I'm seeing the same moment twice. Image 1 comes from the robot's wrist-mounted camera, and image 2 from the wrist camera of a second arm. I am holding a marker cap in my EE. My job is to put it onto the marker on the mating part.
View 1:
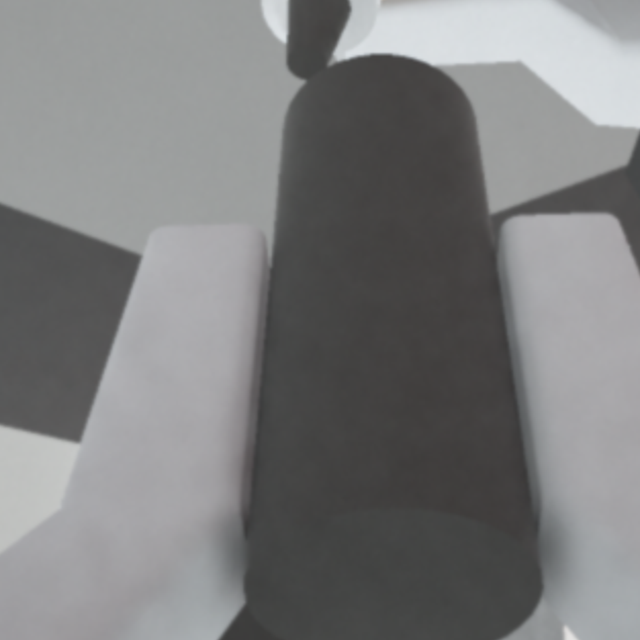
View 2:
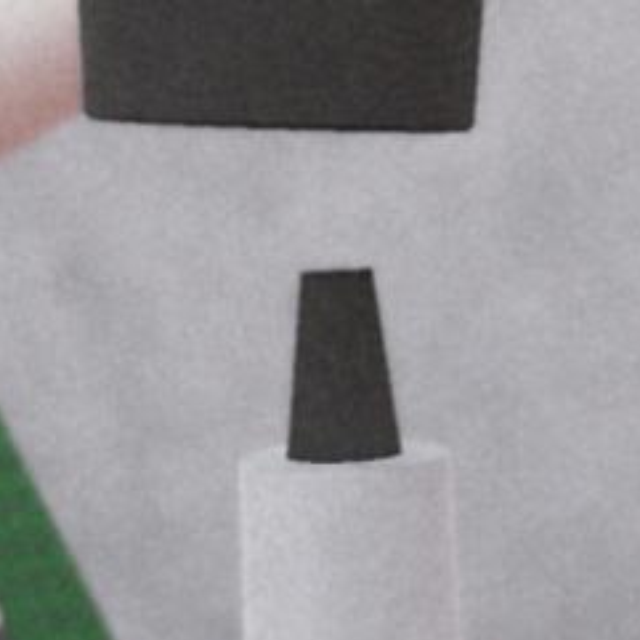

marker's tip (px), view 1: (306,63)
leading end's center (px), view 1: (379,135)
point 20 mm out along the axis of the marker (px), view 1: (273,212)
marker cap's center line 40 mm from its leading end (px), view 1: (390,513)
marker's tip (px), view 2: (336,268)
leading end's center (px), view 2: (280,125)
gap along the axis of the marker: 6 mm
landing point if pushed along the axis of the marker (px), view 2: (288,273)
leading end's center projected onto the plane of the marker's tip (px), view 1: (385,93)

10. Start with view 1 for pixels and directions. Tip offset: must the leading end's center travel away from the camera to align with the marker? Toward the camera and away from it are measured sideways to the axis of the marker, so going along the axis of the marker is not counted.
no

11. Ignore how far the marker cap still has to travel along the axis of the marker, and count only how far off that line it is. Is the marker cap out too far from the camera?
Yes

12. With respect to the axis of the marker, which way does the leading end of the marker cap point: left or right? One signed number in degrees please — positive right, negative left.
-5.2

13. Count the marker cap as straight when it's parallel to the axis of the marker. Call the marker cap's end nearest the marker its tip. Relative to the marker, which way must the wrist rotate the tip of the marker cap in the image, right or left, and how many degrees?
Right, 5.2 degrees

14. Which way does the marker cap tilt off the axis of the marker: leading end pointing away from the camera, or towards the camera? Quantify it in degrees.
away, 4.8°

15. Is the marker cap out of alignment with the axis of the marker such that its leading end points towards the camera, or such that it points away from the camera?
away
